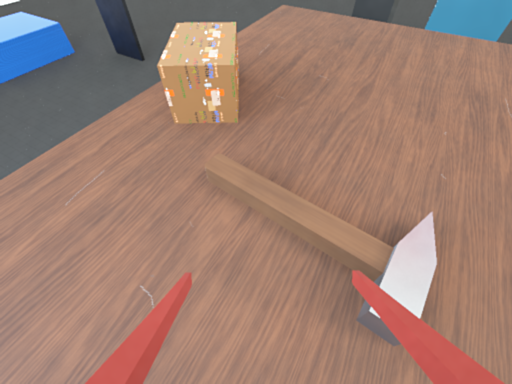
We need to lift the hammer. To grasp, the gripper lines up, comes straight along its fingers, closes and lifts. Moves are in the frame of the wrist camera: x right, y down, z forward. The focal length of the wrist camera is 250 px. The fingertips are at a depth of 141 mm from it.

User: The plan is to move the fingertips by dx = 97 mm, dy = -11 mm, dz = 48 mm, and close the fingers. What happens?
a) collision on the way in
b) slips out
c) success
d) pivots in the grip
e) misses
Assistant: e
